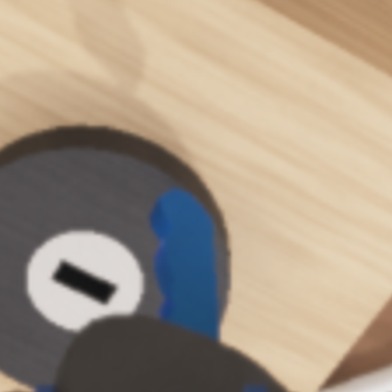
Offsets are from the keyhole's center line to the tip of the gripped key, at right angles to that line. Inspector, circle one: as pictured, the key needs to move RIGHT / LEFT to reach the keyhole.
Left
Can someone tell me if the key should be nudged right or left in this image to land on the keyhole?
It should be nudged left.
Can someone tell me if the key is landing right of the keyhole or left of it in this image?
It's landing right of it.
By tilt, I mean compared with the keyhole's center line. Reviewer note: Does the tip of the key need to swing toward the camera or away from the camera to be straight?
The tip needs to swing 3° away from the camera.
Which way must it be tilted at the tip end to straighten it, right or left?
right
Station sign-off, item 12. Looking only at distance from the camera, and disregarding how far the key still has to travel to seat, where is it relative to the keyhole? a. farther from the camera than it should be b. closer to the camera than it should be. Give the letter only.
b
